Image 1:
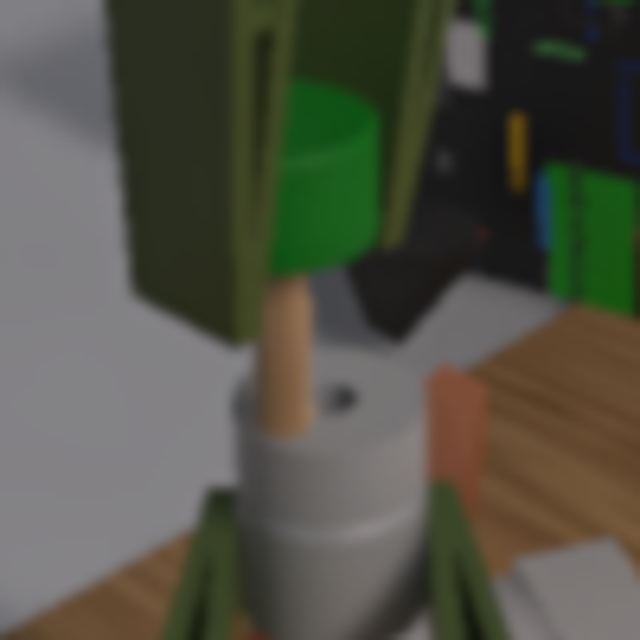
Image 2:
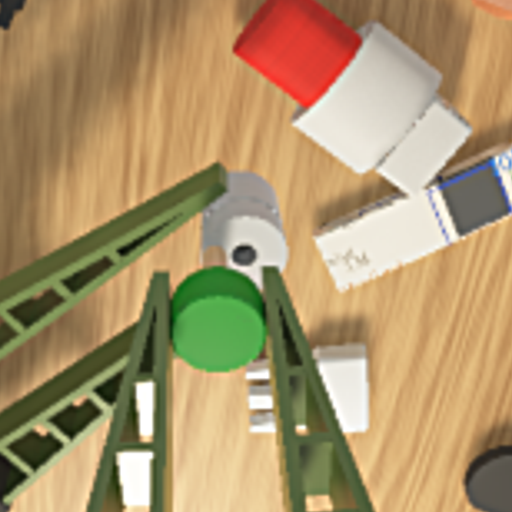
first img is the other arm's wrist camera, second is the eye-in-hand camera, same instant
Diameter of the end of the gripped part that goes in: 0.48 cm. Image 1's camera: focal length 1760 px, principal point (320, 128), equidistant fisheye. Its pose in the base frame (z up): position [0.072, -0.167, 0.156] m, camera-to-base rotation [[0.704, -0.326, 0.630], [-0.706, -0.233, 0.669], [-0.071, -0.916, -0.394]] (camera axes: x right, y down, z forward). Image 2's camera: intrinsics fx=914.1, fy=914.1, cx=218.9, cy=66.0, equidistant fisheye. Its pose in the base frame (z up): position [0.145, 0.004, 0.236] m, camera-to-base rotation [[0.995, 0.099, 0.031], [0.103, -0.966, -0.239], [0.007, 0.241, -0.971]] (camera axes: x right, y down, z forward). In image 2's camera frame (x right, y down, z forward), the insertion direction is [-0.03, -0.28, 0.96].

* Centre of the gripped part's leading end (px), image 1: (284, 425)
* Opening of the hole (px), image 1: (328, 398)
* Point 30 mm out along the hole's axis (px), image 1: (320, 75)
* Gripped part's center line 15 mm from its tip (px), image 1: (278, 269)
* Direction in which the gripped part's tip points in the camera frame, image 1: [0.02, 0.91, 0.41]
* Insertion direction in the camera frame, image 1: [0.02, 0.91, 0.41]
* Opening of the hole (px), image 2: (244, 255)
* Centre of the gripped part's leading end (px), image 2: (214, 255)
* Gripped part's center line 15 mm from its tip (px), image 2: (216, 295)
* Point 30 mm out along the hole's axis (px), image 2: (253, 341)
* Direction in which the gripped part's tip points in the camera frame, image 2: [-0.03, -0.28, 0.96]
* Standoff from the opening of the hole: 0.2 mm
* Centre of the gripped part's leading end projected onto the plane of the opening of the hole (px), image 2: (214, 255)
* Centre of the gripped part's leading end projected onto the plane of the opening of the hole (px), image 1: (284, 427)
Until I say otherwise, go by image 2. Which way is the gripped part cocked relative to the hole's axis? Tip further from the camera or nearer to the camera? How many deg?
0 degrees
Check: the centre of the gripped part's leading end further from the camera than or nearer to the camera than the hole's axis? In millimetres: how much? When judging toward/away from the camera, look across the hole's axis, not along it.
0.6 mm nearer
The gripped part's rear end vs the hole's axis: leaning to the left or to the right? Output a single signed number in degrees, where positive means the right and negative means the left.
0
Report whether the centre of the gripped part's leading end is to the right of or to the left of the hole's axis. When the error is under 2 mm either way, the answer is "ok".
Left
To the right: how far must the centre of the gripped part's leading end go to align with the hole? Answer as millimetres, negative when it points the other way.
5.7
